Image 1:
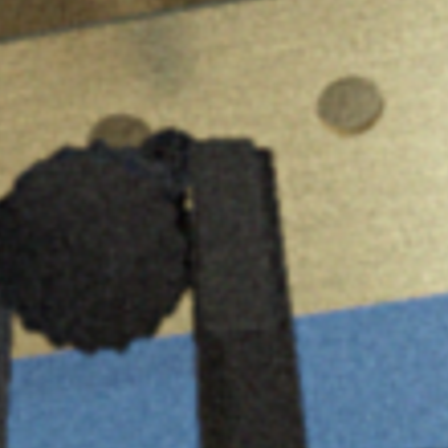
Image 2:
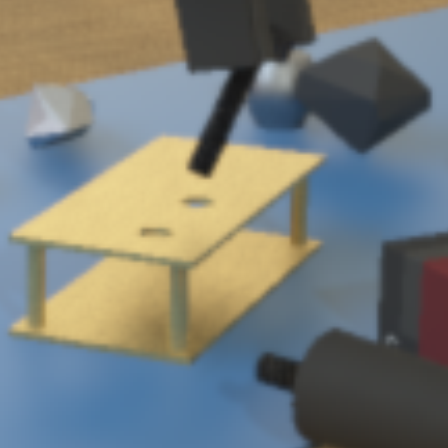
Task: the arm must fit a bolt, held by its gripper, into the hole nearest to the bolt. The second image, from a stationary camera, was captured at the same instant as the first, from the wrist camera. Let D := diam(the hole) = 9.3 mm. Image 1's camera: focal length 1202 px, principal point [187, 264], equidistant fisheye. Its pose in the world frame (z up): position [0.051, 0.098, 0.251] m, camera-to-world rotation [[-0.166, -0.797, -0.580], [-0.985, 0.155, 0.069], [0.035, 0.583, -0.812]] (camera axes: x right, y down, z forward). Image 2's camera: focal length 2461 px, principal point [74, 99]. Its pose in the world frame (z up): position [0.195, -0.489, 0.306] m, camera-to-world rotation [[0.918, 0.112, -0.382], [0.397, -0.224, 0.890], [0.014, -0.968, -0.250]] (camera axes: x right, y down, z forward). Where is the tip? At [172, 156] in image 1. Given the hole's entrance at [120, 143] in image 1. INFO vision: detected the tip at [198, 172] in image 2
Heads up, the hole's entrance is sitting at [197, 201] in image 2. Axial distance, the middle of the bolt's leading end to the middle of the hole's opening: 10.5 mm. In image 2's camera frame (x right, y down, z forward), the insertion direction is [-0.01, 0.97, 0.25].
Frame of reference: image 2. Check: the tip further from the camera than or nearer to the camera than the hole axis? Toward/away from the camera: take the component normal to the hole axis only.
nearer
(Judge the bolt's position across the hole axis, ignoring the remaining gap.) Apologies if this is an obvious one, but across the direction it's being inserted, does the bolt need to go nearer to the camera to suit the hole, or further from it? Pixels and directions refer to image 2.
further
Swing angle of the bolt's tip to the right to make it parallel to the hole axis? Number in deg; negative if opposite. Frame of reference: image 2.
+22
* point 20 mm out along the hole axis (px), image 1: [119, 226]
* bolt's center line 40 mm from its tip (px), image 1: [94, 246]
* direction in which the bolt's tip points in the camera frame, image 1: [0.17, -0.29, 0.94]
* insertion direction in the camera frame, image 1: [-0.04, -0.58, 0.81]
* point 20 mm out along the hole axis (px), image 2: [199, 131]
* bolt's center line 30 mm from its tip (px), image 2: [243, 72]
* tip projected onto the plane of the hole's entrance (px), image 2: [197, 210]
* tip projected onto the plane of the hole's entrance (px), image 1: [170, 116]
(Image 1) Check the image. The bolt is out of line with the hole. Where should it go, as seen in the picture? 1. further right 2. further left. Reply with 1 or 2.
2
